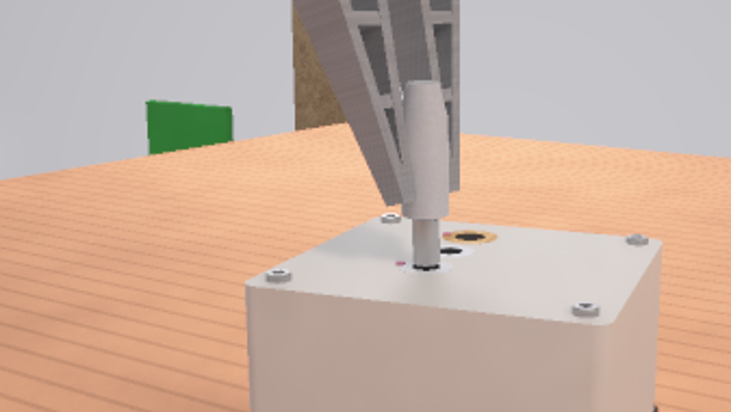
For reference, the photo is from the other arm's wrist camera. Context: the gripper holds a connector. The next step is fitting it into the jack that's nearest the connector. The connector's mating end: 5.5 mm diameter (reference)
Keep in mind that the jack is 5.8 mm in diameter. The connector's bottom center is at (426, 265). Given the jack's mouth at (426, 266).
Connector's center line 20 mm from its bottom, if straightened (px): (426, 168)
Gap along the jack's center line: 0.2 mm
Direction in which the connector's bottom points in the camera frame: [0.00, 0.97, 0.26]
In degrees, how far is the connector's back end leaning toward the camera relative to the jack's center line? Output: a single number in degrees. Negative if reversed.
+3
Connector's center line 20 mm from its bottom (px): (424, 169)
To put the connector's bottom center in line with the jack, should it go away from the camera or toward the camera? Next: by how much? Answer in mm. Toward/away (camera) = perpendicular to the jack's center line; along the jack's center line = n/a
Away, 0.1 mm
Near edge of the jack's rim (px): (426, 270)
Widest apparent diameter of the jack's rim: 28 px
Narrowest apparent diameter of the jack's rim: 8 px
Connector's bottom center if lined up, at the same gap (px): (426, 265)
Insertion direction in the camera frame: [-0.01, 0.98, 0.21]
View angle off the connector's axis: 72°
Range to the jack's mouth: 19.9 cm
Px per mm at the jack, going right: 4.9
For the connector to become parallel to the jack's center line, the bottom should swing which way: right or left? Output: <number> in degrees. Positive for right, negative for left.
-1
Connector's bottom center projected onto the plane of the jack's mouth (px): (426, 267)
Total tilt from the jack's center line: 3°
